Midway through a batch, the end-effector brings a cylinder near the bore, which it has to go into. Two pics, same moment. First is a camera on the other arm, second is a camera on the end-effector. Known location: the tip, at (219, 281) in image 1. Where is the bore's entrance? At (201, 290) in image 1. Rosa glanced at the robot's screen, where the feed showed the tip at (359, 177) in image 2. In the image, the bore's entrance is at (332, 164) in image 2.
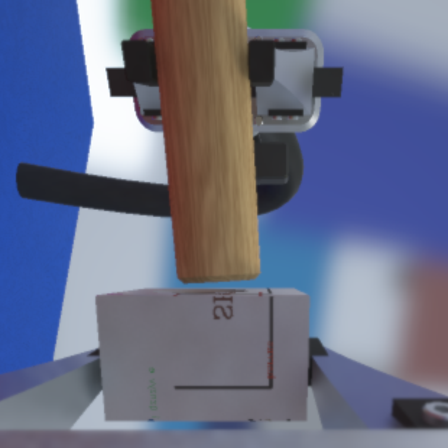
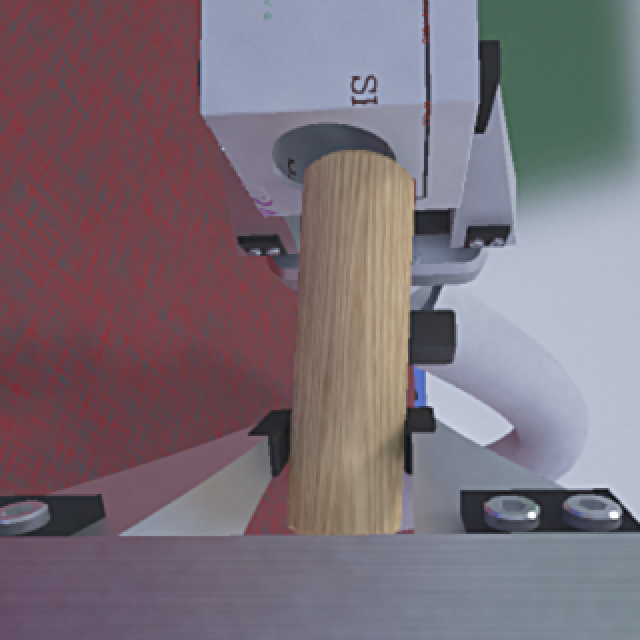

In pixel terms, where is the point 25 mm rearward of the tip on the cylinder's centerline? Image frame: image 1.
(213, 205)

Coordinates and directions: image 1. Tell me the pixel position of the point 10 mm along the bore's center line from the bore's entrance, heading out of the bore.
(200, 261)

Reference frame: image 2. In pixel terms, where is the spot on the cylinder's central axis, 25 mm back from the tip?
(355, 272)

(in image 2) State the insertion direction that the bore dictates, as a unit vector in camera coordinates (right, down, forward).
[-0.01, -1.00, 0.05]

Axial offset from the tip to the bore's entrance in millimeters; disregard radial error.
3.3 mm

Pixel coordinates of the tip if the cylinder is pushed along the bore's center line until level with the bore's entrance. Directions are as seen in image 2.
(359, 165)

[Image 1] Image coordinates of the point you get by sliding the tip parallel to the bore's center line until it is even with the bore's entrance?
(219, 290)

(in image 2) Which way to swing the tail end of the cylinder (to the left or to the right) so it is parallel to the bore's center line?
right

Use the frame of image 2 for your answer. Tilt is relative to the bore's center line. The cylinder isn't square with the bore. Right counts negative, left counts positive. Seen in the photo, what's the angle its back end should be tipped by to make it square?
-3°

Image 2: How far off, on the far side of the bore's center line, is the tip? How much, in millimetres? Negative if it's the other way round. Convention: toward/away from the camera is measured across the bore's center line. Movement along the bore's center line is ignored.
0.5

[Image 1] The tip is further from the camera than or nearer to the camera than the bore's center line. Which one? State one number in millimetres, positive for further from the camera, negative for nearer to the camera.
-2.1

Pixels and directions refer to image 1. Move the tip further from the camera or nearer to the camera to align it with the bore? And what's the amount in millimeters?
2.1 mm further
